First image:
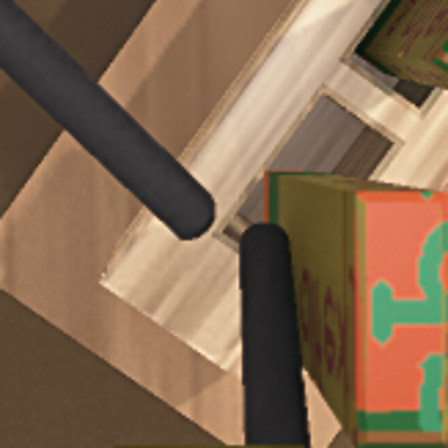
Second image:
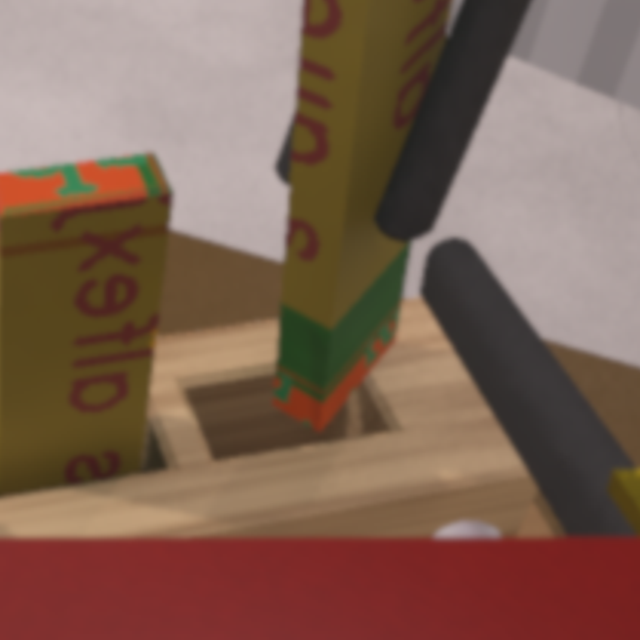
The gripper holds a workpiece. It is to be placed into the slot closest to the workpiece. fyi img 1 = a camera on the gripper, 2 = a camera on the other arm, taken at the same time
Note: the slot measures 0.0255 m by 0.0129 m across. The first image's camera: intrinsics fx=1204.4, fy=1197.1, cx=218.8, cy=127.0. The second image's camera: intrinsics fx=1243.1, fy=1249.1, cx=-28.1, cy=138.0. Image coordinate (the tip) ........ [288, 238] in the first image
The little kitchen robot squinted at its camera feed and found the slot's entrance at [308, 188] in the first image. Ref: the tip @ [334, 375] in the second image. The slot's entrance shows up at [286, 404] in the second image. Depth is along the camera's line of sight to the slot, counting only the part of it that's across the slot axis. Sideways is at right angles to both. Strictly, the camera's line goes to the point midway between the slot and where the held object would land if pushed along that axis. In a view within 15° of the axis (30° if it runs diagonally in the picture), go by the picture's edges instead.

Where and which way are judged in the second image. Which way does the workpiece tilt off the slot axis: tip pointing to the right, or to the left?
right

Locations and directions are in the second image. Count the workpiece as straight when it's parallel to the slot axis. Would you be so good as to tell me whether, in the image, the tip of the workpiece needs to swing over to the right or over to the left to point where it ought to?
It needs to swing 4.6° over to the left.

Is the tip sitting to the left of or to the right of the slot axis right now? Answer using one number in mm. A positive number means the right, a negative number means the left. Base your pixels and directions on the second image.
+5.3

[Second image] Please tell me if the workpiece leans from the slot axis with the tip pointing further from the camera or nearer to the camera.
further

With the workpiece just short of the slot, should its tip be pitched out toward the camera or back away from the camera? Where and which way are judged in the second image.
Out toward the camera

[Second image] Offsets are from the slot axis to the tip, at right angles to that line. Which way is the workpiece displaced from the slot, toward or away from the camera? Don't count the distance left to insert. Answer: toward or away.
away

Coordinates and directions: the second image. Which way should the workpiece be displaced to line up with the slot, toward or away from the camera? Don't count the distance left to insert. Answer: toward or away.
toward

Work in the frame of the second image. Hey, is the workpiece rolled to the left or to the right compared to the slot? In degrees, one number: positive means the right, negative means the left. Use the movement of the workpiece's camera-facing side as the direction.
+35.5

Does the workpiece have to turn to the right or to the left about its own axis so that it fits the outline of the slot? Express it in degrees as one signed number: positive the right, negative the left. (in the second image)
-35.5
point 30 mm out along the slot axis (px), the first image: [326, 220]
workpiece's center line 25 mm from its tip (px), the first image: [310, 254]
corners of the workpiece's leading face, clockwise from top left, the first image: [268, 175], [308, 175], [309, 302], [269, 302]
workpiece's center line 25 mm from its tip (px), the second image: [350, 249]
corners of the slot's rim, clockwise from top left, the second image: [183, 382], [353, 355], [393, 426], [214, 456]
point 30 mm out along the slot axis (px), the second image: [322, 245]
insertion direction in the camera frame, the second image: [0.01, 0.78, 0.62]
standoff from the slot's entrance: 2.3 mm
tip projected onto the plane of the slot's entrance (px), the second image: [332, 386]
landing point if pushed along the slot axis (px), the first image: [287, 236]

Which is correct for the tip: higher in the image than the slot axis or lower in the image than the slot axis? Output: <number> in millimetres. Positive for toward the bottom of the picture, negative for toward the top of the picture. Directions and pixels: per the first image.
+7.0

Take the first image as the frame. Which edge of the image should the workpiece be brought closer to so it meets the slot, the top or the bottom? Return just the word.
top

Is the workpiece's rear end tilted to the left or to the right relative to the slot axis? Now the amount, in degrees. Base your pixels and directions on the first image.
2.9 deg right

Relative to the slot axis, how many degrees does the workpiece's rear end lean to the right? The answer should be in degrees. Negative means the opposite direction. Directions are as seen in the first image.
+2.9
